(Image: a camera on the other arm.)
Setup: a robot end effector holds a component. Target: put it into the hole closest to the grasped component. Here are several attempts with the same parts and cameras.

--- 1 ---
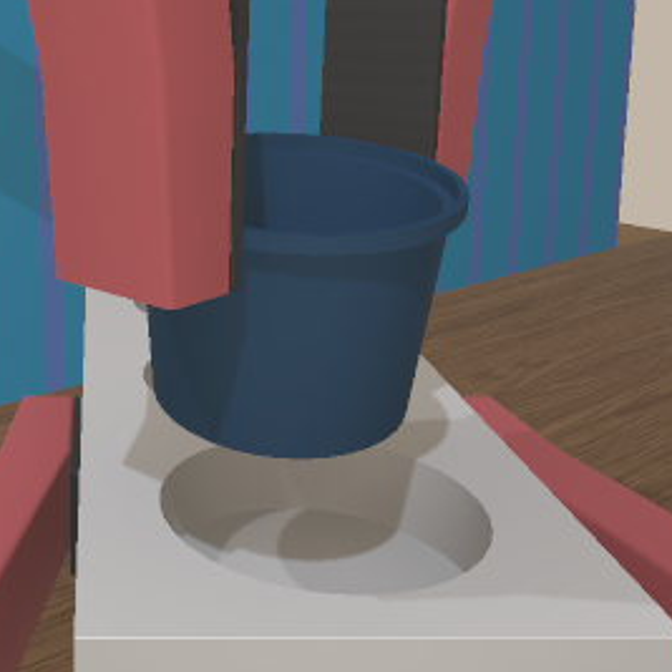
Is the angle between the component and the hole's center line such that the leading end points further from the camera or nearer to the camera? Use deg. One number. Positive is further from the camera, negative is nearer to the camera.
8
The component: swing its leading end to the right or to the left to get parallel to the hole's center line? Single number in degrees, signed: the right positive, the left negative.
2
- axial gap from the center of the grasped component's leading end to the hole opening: 13 mm

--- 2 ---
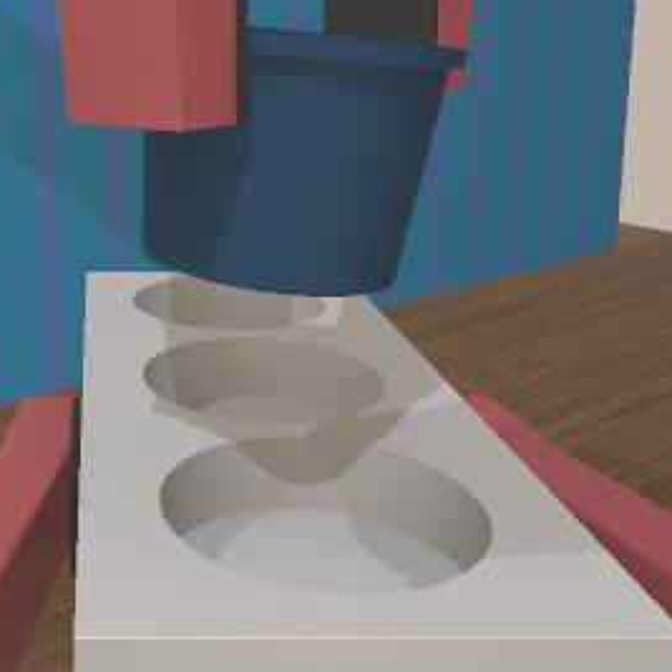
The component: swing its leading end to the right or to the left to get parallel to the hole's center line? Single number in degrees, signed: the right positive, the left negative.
5
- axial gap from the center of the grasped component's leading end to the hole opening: 29 mm

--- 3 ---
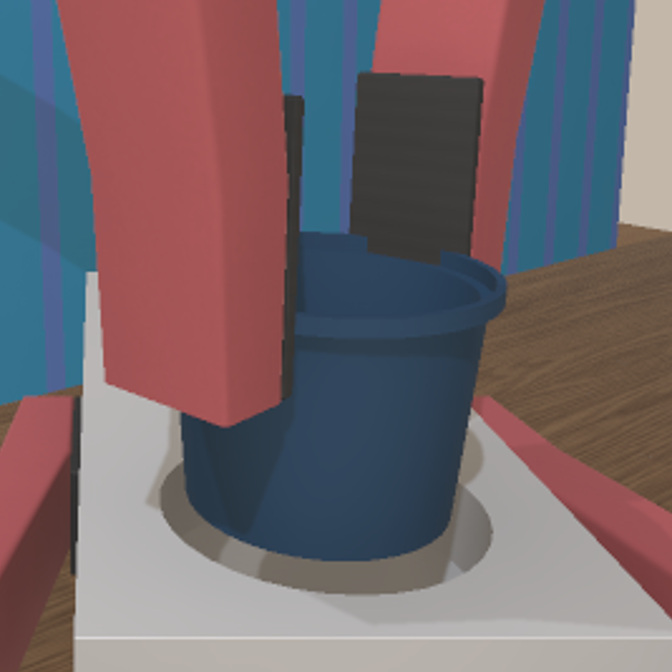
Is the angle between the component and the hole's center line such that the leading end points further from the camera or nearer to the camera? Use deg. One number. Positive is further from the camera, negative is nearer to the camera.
0
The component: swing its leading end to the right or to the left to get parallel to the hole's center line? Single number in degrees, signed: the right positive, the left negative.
0
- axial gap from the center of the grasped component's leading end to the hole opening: 2 mm

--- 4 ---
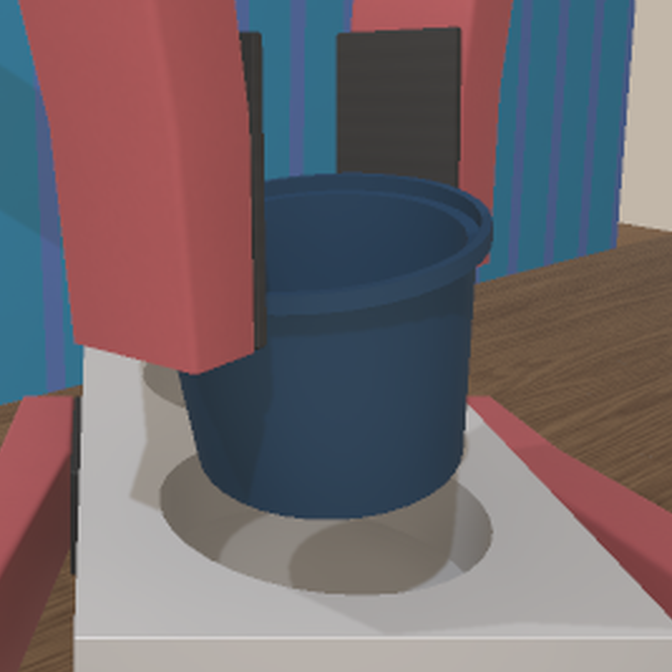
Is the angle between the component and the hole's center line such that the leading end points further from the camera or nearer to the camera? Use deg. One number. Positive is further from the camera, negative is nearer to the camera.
8
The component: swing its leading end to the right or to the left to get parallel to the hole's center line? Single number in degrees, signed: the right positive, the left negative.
-7
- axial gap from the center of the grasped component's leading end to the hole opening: 8 mm
